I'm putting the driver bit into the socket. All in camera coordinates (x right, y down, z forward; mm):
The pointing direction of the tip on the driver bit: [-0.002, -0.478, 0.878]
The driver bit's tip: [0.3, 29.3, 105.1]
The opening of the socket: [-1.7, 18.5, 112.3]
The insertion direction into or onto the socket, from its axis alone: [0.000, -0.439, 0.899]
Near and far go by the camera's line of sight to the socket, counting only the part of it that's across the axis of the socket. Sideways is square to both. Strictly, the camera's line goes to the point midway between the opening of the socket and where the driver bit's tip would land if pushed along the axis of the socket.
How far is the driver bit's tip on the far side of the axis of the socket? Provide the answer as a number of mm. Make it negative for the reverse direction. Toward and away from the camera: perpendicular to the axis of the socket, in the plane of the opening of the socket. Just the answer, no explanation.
6.5
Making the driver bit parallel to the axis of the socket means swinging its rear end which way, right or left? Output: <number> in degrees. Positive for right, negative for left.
0
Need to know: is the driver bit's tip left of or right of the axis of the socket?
Right
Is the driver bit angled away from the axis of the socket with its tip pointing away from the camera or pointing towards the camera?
Towards
